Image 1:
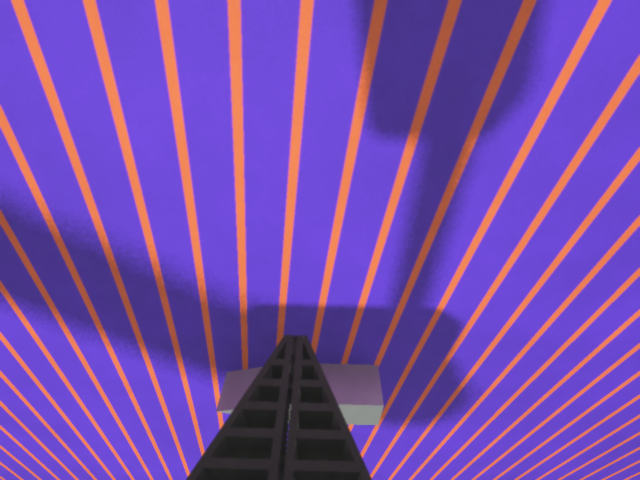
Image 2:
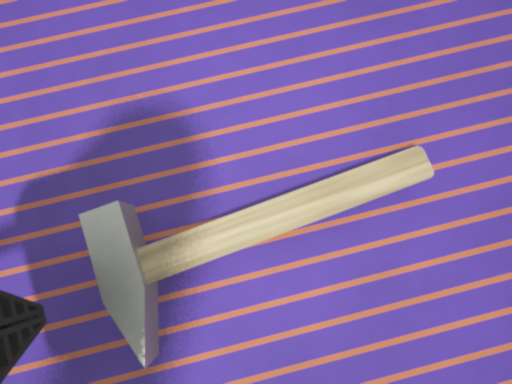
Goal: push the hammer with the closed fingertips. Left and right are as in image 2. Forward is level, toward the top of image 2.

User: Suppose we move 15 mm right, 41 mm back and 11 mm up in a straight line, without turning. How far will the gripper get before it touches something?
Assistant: All the way
